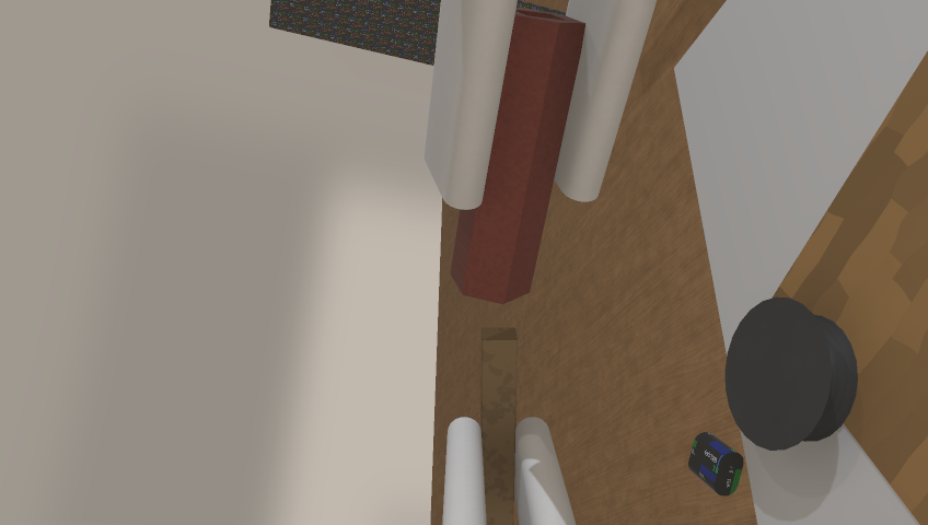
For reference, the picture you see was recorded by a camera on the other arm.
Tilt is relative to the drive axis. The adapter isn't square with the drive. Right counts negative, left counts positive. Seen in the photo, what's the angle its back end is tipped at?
-8.8°
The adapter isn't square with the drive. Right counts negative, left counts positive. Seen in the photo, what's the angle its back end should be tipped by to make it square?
8.8°
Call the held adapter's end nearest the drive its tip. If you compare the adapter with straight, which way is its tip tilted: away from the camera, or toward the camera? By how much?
Away from the camera, 9.5 degrees
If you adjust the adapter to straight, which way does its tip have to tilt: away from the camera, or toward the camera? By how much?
Toward the camera, 9.5 degrees
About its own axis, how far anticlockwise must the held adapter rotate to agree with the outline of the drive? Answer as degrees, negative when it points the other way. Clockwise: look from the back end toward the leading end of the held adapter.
-18.4
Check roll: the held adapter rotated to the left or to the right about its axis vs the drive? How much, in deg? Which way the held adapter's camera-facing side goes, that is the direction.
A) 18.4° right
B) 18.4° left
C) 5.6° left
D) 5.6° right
A
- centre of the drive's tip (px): (499, 333)
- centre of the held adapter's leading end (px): (489, 284)
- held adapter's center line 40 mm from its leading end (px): (530, 59)
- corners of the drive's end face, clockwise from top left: (481, 327), (515, 327), (517, 340), (482, 340)
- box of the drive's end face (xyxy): [481, 327, 517, 340]
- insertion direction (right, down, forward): [0.00, 0.96, 0.27]
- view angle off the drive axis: 68.3°
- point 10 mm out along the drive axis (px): (500, 281)
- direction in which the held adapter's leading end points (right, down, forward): [-0.15, 0.89, 0.43]
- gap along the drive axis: 9.2 mm
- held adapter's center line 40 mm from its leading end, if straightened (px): (491, 53)
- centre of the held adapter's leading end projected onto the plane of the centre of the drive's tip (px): (488, 332)
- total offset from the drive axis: 2.0 mm
